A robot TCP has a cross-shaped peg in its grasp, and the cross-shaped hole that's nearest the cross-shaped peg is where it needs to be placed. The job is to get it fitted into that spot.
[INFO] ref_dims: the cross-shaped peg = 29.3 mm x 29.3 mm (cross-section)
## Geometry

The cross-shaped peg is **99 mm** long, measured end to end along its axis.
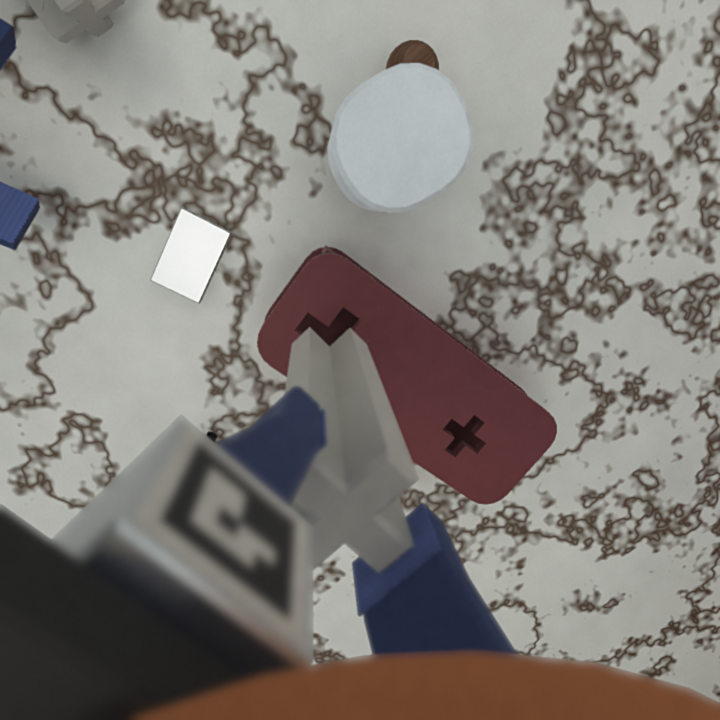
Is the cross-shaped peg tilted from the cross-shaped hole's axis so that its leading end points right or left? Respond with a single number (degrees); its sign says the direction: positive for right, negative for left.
0.0
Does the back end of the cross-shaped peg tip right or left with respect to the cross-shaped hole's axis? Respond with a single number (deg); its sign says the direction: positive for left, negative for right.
0.0
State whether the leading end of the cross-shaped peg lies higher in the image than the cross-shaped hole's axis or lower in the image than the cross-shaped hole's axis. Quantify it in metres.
lower, 0.0016 m
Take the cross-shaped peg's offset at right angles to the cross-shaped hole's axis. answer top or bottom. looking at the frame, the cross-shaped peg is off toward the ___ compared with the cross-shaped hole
bottom
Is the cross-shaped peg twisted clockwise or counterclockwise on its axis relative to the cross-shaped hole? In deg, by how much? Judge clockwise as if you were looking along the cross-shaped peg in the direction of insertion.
clockwise, 9.8°
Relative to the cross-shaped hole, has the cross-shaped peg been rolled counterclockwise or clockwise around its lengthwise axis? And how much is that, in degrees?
clockwise, 9.8°
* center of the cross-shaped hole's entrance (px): [330, 342]
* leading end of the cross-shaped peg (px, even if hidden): [329, 362]
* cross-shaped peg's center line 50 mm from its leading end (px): [334, 415]
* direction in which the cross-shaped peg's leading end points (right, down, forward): [-0.09, -0.29, 0.95]
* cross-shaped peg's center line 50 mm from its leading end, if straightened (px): [334, 415]
